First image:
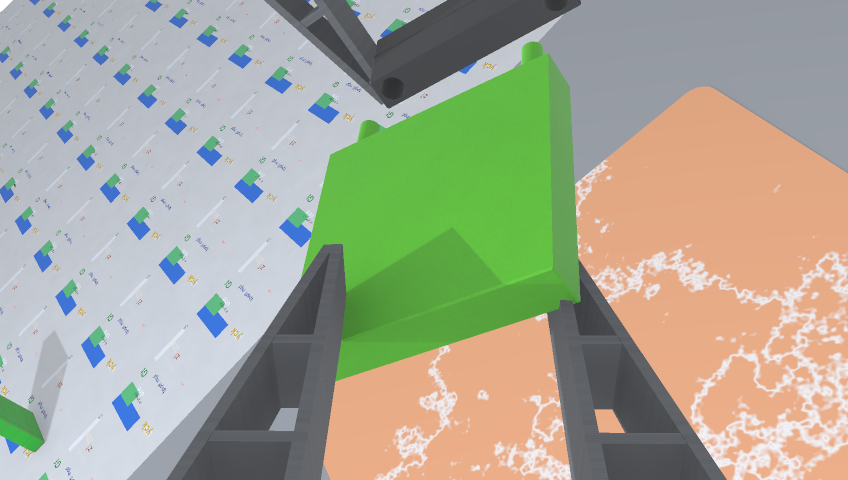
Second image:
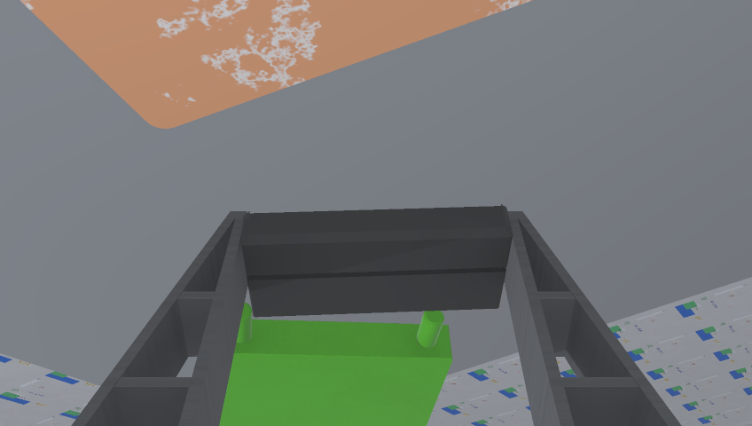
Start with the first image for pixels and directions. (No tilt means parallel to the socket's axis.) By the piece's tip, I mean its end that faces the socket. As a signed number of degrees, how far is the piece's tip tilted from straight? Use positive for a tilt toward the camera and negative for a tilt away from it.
+8°
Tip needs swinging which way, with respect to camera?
Away from the camera.
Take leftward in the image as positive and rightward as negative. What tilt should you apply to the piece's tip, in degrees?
2°
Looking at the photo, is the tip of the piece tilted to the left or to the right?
To the right.
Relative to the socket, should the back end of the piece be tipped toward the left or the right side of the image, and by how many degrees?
Toward the right side, 2 degrees
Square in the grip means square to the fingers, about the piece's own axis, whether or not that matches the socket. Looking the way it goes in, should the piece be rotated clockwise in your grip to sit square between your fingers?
Yes
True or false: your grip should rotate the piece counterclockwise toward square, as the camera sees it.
False
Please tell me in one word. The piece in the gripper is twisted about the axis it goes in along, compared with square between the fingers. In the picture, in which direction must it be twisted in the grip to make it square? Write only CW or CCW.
CW
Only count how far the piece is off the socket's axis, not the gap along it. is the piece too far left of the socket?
yes
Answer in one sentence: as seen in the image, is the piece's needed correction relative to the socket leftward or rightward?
Its needed correction is rightward.
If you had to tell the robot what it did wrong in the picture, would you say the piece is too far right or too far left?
I'd say it's too far left.
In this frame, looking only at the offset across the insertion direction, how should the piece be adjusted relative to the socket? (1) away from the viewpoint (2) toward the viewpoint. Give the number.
2
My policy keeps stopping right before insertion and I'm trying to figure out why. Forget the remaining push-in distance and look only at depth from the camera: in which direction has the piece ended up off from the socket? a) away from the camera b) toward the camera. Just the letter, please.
a
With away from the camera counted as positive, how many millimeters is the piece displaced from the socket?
7.6 mm
